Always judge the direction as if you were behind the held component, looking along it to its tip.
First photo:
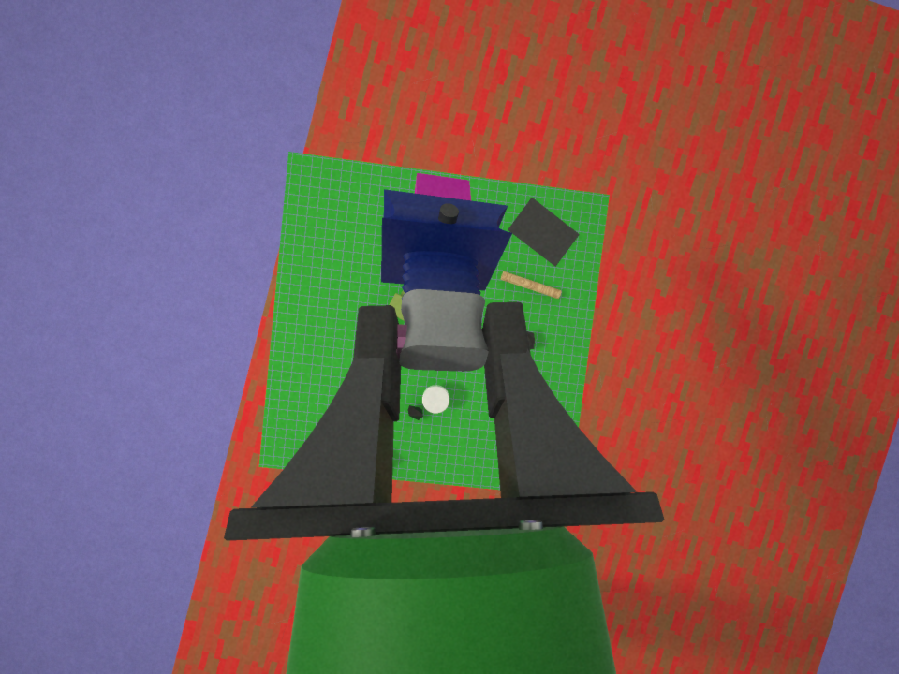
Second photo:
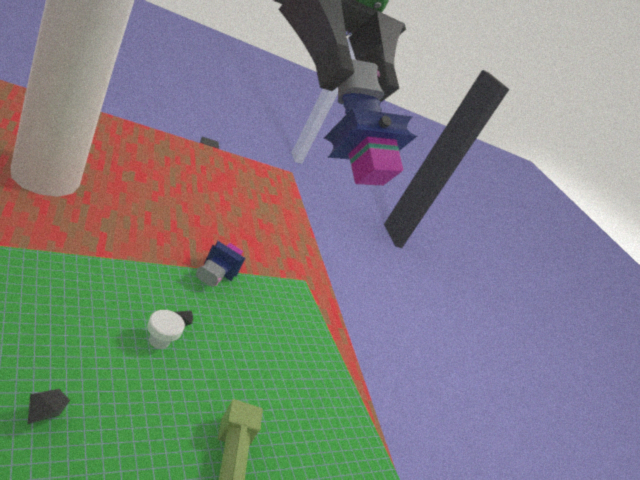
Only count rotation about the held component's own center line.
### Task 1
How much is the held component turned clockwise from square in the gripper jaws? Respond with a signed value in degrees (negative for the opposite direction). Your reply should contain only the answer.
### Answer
+10
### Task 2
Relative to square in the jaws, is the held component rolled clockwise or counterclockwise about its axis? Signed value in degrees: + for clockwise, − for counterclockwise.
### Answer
+10
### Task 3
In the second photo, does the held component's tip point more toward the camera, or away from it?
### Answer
Toward
